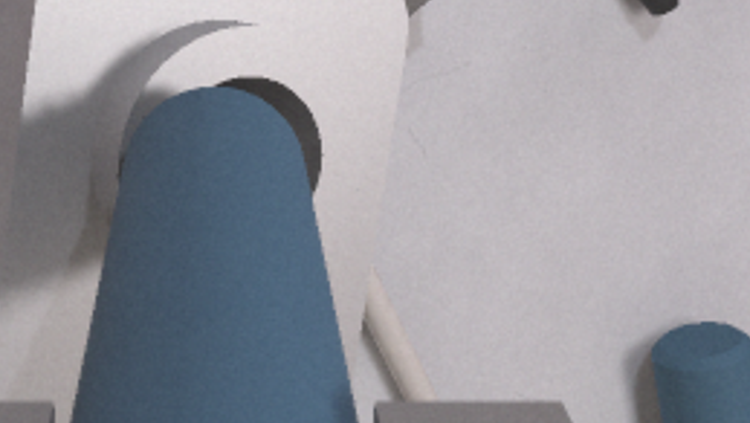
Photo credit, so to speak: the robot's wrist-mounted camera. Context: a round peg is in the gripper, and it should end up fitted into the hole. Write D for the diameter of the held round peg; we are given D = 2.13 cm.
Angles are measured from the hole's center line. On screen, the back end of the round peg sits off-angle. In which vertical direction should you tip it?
Up
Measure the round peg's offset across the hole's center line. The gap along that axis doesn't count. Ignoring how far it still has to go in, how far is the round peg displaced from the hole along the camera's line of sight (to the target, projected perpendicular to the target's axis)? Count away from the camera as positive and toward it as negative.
-6.6 mm
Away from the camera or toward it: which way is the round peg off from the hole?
toward
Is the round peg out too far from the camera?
No
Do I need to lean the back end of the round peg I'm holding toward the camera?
No.
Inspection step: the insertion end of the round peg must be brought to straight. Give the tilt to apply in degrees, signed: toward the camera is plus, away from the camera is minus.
21°
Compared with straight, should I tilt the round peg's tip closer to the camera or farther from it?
Closer to the camera.
